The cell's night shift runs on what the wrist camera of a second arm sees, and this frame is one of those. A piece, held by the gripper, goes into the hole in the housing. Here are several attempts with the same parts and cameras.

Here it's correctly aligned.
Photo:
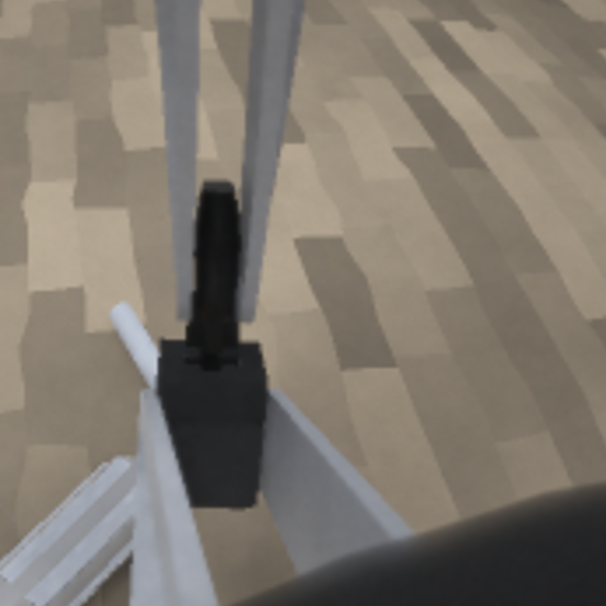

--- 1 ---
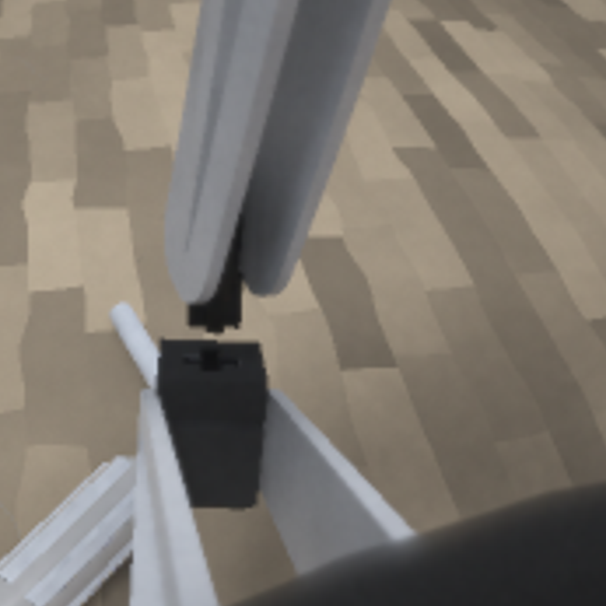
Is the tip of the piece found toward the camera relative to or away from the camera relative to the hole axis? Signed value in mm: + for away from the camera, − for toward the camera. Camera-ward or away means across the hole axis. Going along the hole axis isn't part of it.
0

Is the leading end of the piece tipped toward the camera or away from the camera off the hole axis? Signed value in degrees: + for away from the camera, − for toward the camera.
0

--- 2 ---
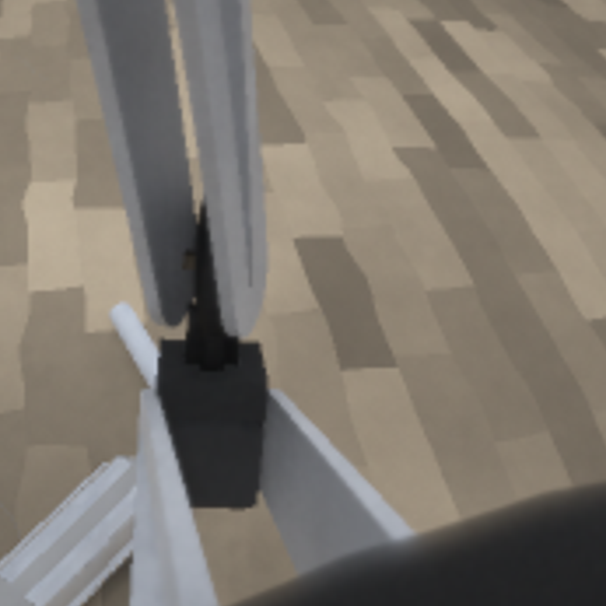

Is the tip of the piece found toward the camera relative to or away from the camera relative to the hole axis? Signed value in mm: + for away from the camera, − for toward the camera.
0

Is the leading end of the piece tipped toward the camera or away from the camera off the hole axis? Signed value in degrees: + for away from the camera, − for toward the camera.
0

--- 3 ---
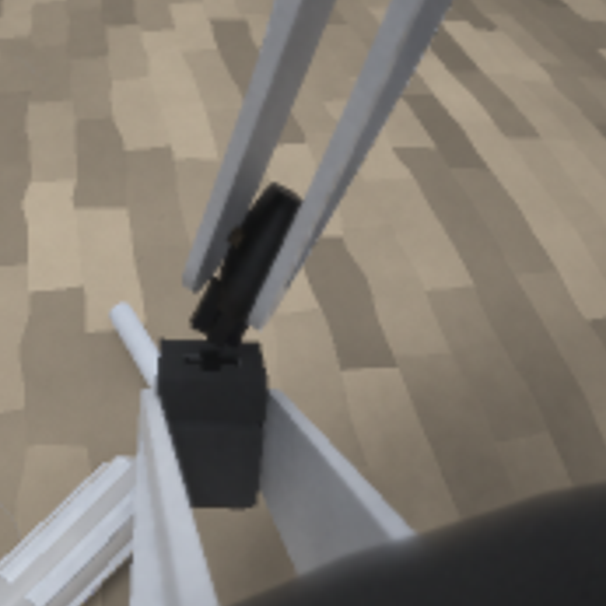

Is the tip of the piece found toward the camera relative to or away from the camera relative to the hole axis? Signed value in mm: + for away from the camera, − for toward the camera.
0
